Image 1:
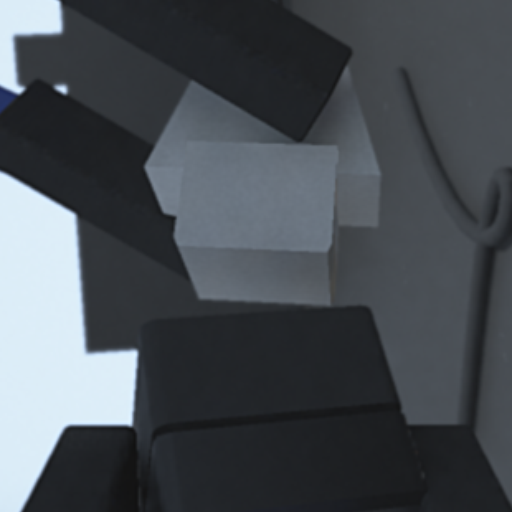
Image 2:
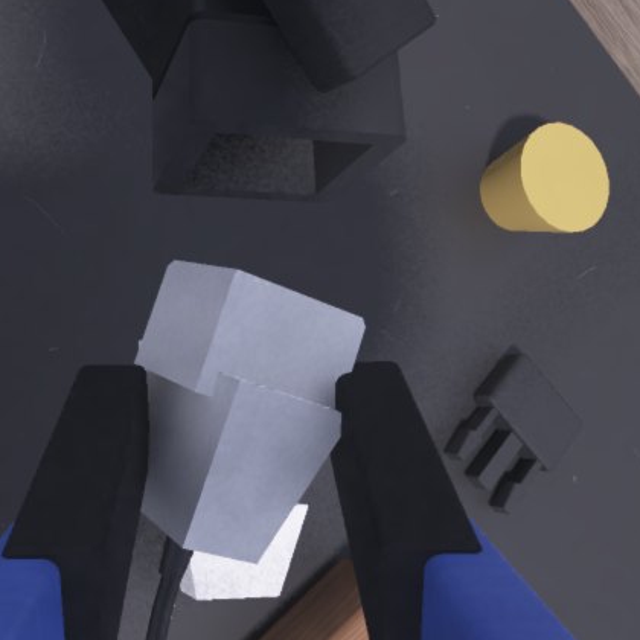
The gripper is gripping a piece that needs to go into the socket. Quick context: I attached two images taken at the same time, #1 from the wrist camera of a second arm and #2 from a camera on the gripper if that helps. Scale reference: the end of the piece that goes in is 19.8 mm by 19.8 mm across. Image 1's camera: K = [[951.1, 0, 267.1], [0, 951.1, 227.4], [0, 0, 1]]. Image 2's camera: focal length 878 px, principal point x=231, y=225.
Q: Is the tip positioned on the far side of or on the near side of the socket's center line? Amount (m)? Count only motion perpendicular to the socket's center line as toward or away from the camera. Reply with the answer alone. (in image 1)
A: Far side, 0.0010 m
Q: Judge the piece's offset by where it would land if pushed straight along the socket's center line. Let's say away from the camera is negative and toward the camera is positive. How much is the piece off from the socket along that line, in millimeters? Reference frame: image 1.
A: -1.0 mm
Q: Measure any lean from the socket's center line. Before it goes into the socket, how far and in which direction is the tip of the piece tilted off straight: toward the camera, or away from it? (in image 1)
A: 14° away from the camera
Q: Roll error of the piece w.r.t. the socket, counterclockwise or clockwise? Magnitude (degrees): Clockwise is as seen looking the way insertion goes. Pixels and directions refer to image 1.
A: Clockwise, 14°
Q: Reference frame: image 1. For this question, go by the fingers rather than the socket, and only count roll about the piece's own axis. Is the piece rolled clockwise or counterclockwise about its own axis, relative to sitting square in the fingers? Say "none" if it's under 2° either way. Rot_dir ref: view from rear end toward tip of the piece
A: Clockwise
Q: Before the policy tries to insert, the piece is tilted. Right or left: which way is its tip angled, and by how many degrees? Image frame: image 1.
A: Left, 17 degrees
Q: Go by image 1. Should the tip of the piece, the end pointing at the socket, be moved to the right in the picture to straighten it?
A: Yes
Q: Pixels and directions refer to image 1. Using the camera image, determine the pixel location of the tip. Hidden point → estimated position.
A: x=258, y=277
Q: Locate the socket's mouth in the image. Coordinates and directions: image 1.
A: x=245, y=377
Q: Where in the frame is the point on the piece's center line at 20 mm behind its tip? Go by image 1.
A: x=270, y=146
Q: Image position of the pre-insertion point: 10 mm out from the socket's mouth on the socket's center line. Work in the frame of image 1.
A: x=232, y=311
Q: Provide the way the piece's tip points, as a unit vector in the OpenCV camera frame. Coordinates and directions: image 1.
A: [-0.08, 0.91, -0.41]
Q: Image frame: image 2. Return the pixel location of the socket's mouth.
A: x=271, y=167
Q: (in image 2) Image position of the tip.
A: x=265, y=287
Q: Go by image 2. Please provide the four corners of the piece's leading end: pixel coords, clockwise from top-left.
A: x=174, y=260, x=237, y=269, x=362, y=317, x=286, y=302
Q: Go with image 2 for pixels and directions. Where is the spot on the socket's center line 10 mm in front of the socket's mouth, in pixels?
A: x=274, y=240
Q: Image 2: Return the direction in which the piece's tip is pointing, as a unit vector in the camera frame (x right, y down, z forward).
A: [0.32, -0.94, 0.14]
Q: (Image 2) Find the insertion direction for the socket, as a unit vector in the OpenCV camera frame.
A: [-0.03, -0.96, 0.28]
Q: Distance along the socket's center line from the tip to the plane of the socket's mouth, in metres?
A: 0.0152 m
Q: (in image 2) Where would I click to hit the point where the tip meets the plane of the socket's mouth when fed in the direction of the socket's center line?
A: x=260, y=178
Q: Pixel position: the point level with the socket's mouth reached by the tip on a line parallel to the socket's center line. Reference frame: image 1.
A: x=280, y=373
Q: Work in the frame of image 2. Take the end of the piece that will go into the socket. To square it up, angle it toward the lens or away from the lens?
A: Away from the lens
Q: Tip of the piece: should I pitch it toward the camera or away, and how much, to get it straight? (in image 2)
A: Away, 7°
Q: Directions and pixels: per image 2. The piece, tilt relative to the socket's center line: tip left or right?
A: Right
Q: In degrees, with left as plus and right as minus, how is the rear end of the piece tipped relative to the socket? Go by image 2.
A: +21°
